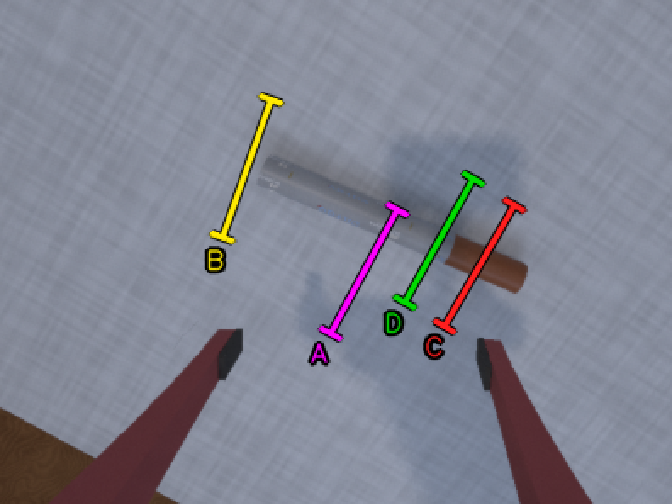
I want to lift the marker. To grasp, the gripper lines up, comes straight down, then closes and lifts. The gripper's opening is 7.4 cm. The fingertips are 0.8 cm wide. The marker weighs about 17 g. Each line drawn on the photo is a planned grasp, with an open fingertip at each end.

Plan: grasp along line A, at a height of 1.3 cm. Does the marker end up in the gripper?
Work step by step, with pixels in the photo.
Open fingertips: (330, 333) and (397, 209)
Way in: clear.
The fingers overlap it by 0.3 cm from their tips.
They only catch its edge, so the first finger pushes it aside.
Answer: No.
